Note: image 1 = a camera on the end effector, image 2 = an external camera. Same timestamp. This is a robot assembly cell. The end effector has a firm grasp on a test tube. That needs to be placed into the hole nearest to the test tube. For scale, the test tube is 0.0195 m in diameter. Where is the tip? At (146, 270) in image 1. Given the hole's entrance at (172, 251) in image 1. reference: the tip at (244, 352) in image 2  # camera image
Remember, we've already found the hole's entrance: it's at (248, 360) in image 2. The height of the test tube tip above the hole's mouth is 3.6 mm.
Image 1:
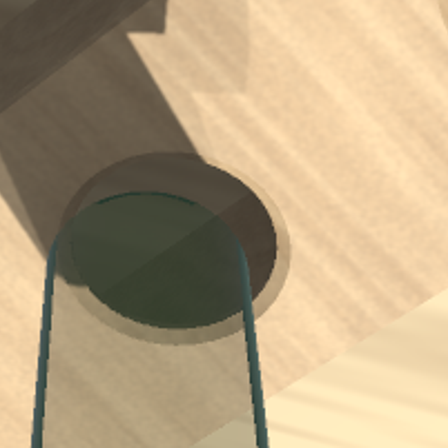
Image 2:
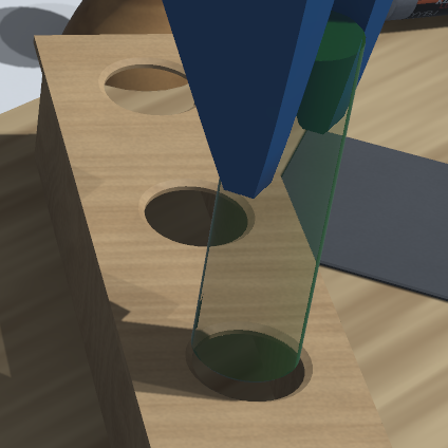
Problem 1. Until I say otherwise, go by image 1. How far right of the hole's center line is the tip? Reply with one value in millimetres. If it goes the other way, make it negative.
-2.5
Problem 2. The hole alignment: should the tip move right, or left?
Right
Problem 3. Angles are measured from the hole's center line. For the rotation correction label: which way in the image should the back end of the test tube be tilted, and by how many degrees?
Left, 2°
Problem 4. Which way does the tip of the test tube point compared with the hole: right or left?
Left
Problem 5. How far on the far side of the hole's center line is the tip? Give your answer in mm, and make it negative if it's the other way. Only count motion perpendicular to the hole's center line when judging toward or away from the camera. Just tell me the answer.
-0.1
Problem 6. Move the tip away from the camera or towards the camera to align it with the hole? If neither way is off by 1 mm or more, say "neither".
neither
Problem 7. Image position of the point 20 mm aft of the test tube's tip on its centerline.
(148, 410)
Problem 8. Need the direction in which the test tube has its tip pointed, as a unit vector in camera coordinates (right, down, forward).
[0.09, -0.39, 0.92]
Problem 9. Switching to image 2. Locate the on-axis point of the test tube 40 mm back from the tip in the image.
(280, 164)
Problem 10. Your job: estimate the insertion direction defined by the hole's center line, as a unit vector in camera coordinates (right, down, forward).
[-0.05, 0.82, 0.58]
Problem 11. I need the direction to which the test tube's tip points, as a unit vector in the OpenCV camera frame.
[-0.07, 0.83, 0.55]
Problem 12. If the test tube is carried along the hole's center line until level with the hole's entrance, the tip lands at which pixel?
(241, 367)
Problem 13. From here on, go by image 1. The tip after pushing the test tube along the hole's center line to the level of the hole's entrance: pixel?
(147, 249)
